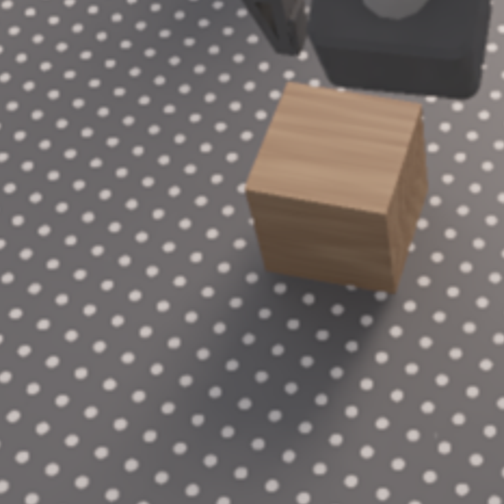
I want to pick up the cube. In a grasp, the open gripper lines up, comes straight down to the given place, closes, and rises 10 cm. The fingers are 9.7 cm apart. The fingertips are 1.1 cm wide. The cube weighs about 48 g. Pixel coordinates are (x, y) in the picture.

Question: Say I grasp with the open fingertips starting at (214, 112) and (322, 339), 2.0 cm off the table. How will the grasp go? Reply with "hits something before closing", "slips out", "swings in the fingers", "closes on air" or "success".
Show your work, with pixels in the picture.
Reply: Way in: clear.
The fingers overlap it by 2.3 cm from their tips.
They meet a corner or a slope.
That's too steep for friction to hold.
Answer: slips out
